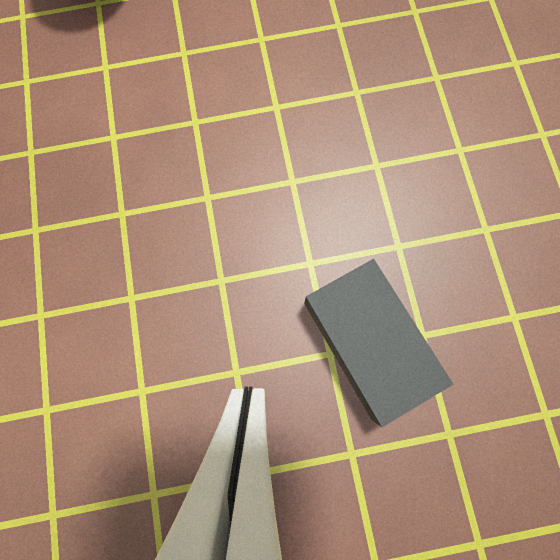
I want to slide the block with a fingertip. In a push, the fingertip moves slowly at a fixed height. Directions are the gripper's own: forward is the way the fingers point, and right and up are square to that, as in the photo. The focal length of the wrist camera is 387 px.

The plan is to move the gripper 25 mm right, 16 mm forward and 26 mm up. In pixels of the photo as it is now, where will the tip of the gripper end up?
(343, 291)

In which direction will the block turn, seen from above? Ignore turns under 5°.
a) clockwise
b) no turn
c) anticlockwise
a
